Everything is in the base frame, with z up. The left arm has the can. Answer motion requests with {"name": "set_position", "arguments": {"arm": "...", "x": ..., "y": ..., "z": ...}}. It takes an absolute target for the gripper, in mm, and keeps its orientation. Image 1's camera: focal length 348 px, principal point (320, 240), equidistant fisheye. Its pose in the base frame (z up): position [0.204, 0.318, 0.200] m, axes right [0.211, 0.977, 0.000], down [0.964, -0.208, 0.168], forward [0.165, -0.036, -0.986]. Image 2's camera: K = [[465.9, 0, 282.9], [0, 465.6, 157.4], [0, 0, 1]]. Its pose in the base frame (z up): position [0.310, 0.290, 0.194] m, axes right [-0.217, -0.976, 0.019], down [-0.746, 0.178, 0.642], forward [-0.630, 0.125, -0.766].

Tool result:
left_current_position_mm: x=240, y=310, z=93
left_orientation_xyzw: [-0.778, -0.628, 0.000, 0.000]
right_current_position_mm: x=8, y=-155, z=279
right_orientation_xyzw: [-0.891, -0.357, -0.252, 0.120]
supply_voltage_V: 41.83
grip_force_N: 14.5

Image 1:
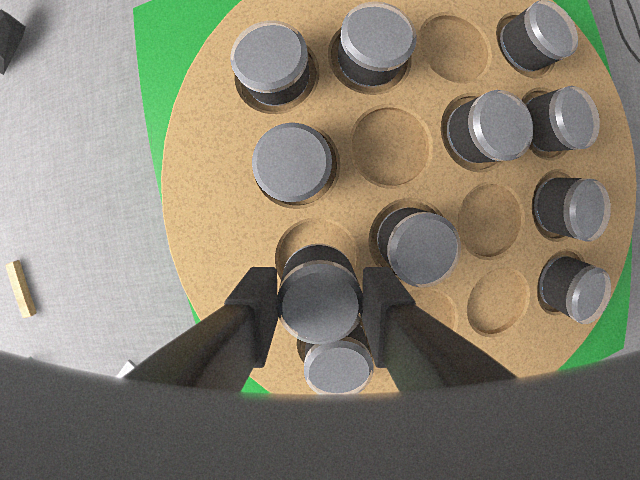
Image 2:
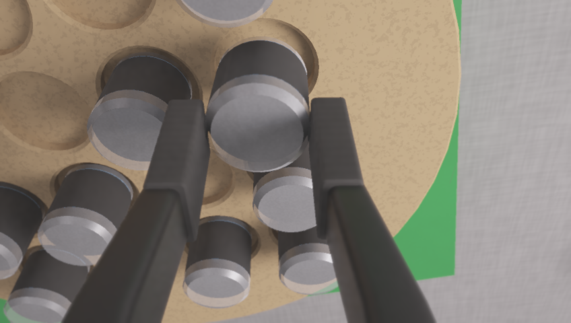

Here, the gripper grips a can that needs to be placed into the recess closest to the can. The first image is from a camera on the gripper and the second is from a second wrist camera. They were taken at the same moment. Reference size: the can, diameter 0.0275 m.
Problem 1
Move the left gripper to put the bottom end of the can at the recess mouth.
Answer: {"name": "set_position", "arguments": {"arm": "left", "x": 236, "y": 310, "z": 82}}
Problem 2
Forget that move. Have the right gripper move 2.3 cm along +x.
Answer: {"name": "set_position", "arguments": {"arm": "right", "x": 31, "y": -155, "z": 279}}
